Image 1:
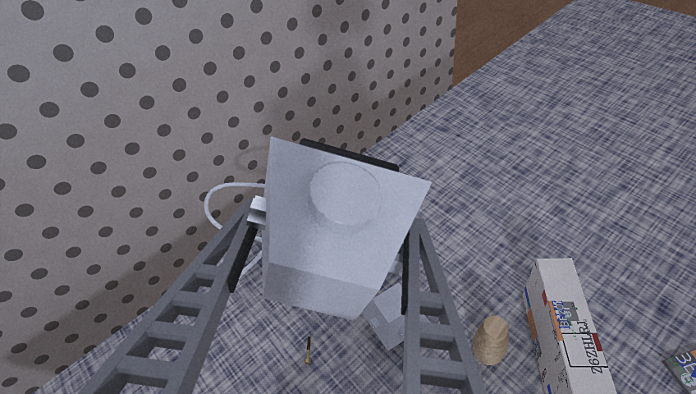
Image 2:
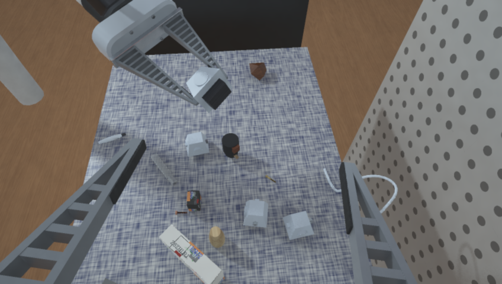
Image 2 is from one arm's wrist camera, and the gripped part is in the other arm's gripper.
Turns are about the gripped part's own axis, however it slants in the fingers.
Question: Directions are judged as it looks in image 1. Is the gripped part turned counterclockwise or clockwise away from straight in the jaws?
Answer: Clockwise
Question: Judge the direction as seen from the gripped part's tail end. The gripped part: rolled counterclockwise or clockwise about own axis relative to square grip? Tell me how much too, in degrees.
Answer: Clockwise, 13 degrees
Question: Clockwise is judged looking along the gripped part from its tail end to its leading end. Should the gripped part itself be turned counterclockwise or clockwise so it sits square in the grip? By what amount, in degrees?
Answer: Counterclockwise, 13 degrees
